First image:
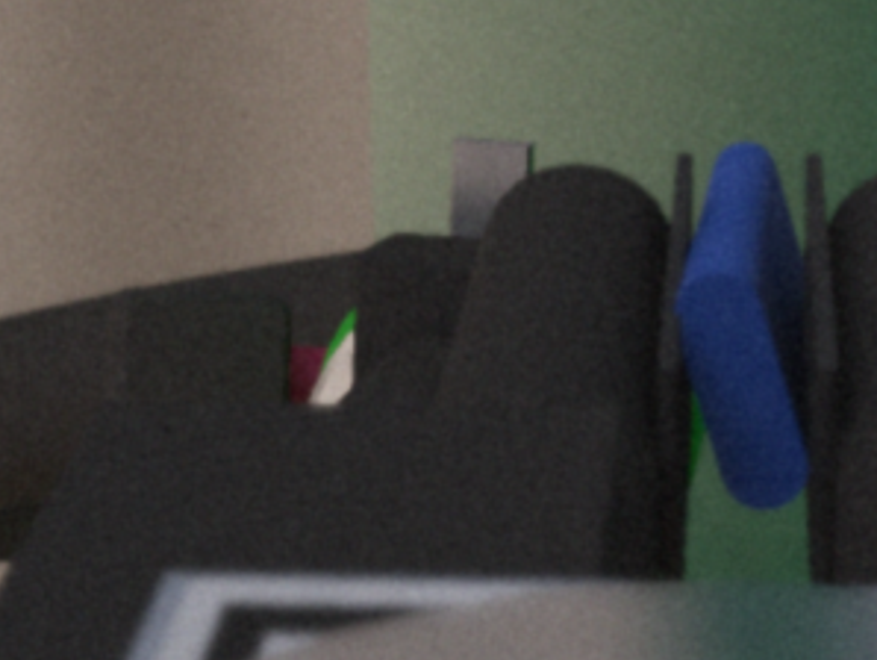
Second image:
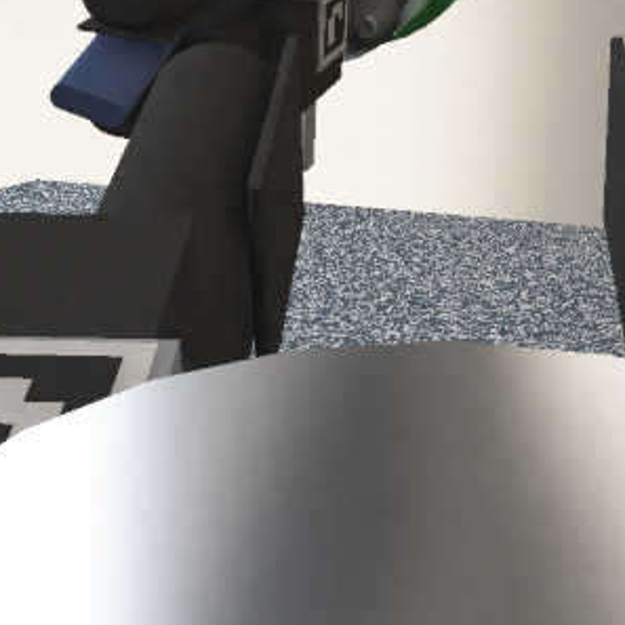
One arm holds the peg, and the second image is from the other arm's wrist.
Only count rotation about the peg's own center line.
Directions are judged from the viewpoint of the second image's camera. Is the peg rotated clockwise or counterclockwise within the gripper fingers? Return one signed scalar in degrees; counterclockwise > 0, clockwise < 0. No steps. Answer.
-16
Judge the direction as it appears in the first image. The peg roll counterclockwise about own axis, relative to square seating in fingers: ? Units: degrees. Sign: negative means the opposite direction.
16
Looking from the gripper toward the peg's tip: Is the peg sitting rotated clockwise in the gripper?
no
